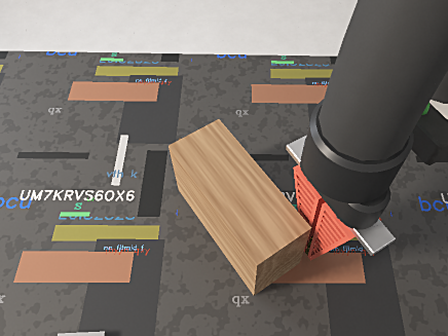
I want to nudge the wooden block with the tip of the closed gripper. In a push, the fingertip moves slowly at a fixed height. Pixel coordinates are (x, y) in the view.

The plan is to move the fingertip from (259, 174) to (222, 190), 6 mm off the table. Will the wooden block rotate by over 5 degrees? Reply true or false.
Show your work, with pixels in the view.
In the view, it goes mostly left.
The center of mass is at (236, 206). Projected to the push's height, it's at (236, 222).
The push's line passes above the center of mass.
Pushing left, above the center of mass, turns it counterclockwise.
Answer: true
